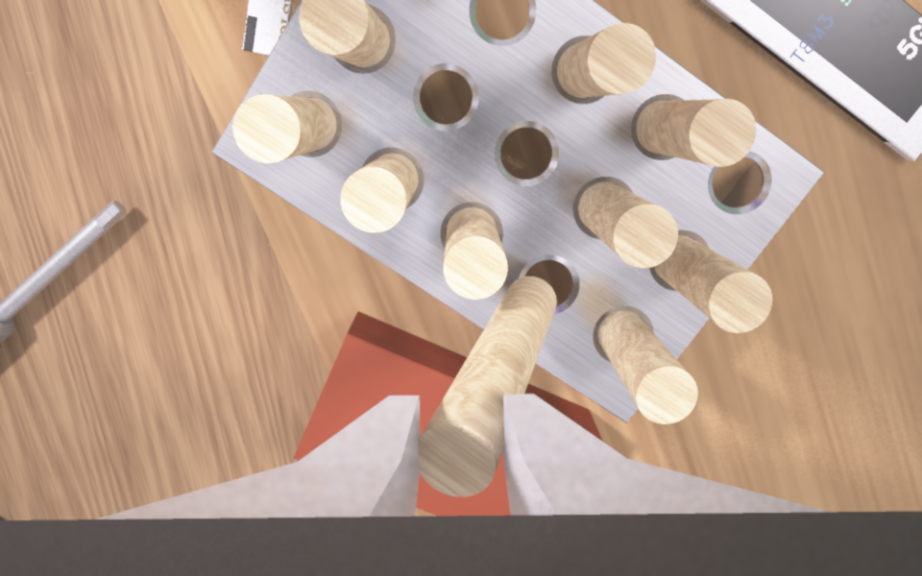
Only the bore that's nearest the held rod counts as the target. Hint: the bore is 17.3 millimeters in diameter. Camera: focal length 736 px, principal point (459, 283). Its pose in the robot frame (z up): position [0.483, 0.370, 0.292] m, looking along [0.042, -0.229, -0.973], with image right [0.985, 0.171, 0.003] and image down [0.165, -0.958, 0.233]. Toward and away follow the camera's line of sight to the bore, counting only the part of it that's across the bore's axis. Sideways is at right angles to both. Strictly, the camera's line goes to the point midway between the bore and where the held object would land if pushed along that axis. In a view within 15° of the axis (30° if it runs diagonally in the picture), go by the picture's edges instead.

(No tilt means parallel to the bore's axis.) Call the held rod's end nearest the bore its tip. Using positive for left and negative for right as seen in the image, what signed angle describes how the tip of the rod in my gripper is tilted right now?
-14.7°

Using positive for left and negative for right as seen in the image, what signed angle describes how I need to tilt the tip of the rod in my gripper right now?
14.7°

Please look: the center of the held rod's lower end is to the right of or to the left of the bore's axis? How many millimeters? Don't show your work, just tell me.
8 mm left

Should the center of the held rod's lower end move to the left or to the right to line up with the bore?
right

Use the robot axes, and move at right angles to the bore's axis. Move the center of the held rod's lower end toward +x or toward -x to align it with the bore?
+x

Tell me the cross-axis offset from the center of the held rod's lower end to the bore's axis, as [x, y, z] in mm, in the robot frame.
[6.4, 4.1, 0.0]

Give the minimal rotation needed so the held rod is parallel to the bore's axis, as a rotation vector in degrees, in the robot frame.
[-7, 13, 0]

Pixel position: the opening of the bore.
(548, 285)

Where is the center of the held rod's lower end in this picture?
(530, 300)

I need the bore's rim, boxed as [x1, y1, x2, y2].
[523, 260, 573, 309]

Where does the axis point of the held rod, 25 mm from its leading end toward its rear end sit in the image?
(518, 327)

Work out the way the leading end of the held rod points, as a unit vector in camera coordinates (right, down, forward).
[0.24, -0.30, 0.92]

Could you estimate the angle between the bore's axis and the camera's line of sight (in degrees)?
15.3

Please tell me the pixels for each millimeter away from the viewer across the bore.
2.8

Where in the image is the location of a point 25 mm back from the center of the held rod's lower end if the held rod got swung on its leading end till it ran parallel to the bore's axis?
(539, 322)

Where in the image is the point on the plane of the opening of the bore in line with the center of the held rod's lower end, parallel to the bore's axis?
(528, 293)
